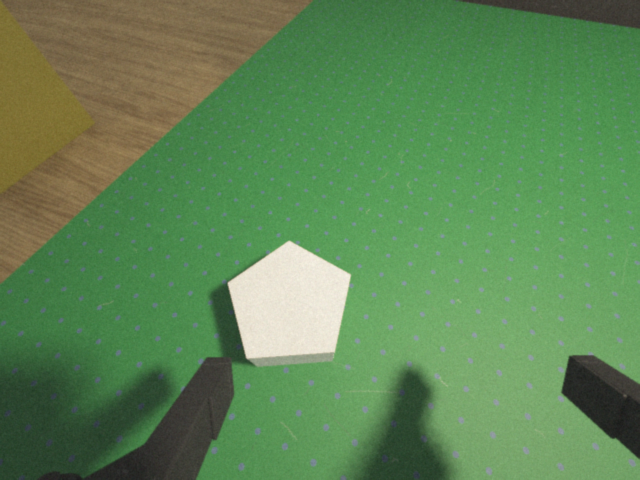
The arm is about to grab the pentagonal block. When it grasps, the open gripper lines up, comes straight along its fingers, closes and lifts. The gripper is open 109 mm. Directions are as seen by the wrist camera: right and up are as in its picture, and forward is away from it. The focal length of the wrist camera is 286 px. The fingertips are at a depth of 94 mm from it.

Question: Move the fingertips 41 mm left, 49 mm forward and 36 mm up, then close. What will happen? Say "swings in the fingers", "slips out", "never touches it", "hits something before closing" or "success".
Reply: never touches it
